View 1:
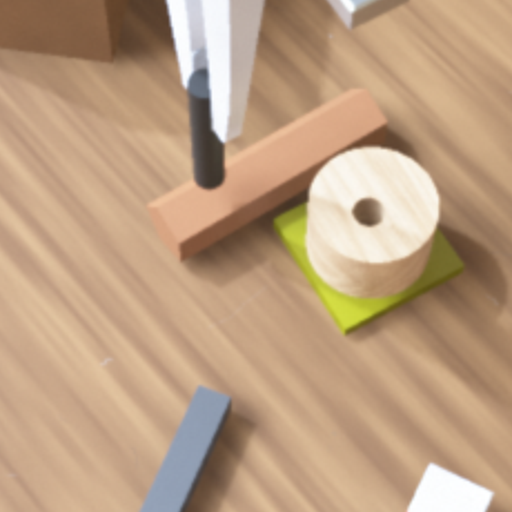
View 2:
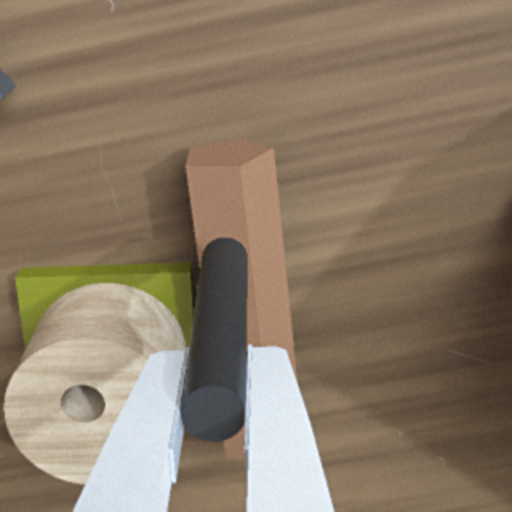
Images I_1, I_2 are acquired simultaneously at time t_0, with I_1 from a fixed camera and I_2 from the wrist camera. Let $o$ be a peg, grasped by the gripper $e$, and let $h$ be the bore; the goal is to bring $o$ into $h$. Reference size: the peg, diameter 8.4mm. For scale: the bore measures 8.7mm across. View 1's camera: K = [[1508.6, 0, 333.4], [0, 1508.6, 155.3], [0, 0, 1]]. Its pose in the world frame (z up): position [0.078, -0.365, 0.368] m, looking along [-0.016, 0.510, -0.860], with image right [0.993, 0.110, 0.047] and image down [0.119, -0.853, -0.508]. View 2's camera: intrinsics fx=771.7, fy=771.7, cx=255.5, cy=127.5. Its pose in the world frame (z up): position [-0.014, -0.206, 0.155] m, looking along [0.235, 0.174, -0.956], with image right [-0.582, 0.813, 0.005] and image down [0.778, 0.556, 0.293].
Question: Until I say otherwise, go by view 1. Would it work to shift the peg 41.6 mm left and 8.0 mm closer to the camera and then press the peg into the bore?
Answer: No. That move goes the wrong way. Move the peg 41.6 mm right and 8.0 mm closer to the camera. Then push it straight in.
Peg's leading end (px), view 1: [209, 176]
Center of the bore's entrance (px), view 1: [368, 211]
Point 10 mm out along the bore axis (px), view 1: [371, 193]
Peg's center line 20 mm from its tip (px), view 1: [207, 136]
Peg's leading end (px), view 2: [224, 258]
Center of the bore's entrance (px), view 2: [83, 403]
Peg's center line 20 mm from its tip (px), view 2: [220, 315]
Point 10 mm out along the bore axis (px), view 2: [71, 438]
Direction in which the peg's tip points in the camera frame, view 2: [-0.01, -0.29, 0.96]
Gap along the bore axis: 1.0 mm
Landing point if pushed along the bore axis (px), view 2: [225, 255]
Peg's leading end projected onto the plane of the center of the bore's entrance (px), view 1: [209, 177]
